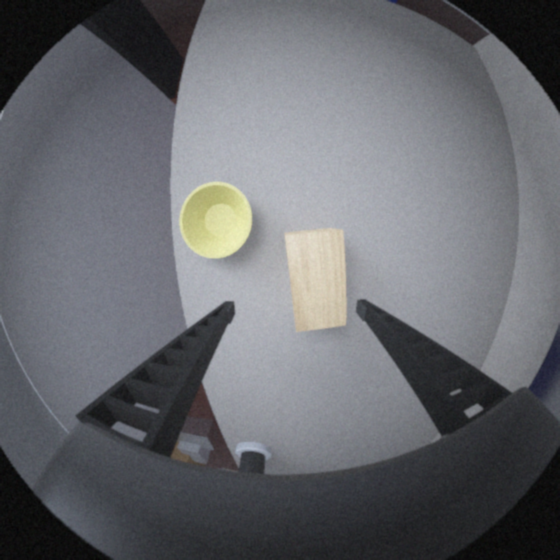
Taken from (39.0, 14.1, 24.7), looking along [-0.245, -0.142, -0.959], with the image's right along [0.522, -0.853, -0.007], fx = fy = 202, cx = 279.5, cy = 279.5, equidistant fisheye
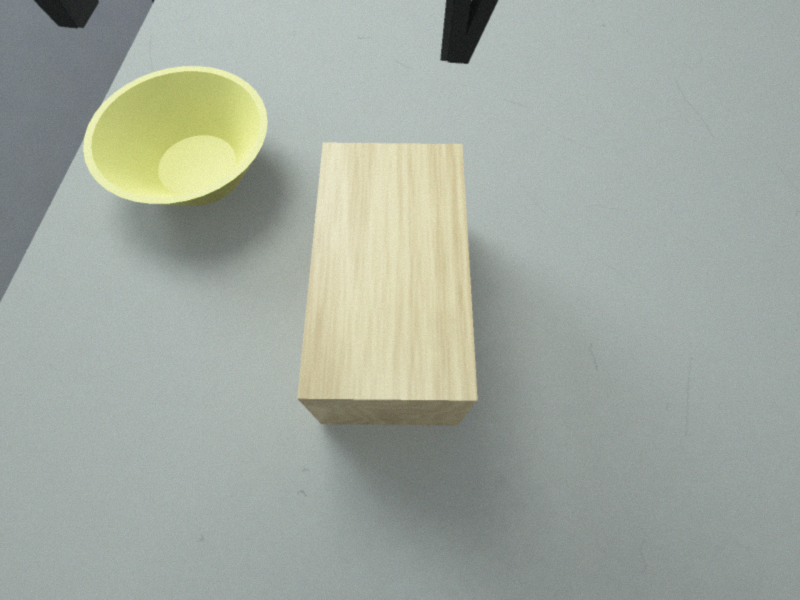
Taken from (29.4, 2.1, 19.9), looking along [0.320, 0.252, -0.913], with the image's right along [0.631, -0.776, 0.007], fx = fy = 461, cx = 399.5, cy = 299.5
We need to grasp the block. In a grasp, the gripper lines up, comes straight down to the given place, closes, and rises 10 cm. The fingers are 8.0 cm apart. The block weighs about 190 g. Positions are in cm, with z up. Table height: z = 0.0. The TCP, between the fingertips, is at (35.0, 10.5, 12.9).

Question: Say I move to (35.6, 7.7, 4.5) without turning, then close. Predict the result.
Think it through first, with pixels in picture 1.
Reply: Open fingertips: (278, 283) and (351, 282)
Their height above the table: 4.5 cm
Way in: clear.
The fingers overlap it by 0.6 cm from their tips.
Width at the pads: 5.8 cm
Once gripped, the pads press on it about 5° from head-on.
Weight: about 190 g
Center of mass: (315, 277), 0.1 cm horizontally from the middle of where it's gripped
The pads can hold that.
Answer: It's held firmly, and lifts cleanly.

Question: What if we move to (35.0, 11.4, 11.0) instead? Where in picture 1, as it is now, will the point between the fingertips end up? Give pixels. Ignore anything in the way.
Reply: (284, 290)

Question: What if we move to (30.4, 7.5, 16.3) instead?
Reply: (298, 405)
